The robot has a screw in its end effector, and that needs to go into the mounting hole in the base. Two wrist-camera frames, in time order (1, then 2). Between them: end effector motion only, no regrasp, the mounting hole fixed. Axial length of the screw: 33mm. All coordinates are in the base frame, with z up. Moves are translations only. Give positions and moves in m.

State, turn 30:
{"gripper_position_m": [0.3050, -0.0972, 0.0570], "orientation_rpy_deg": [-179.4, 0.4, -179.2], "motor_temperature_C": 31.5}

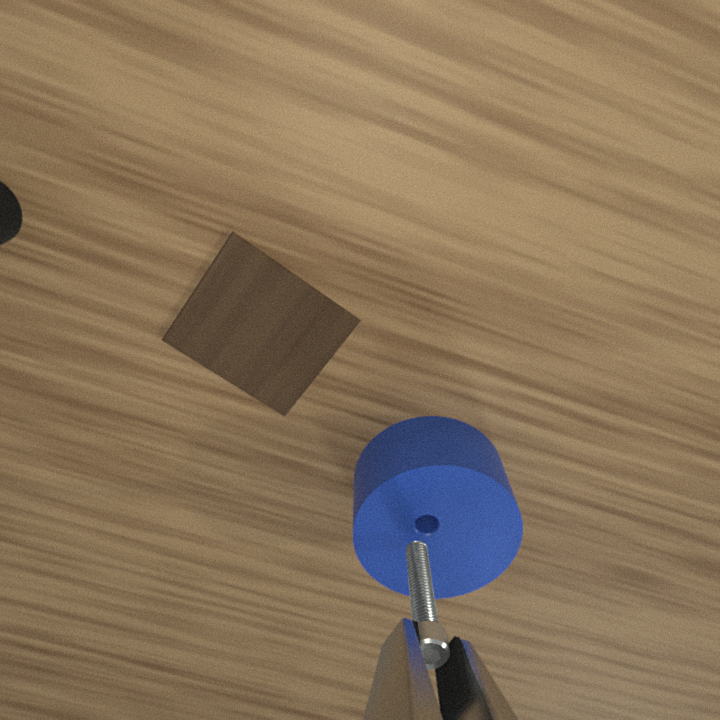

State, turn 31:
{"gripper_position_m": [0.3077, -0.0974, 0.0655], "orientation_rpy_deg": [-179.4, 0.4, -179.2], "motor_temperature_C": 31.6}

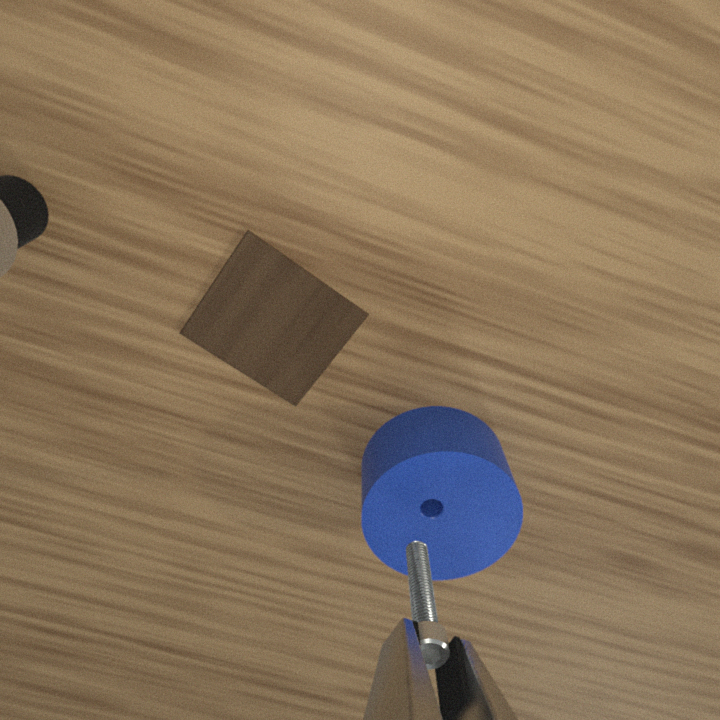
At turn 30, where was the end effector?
[0.3050, -0.0972, 0.0570]

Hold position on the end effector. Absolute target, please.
[0.3077, -0.0974, 0.0655]
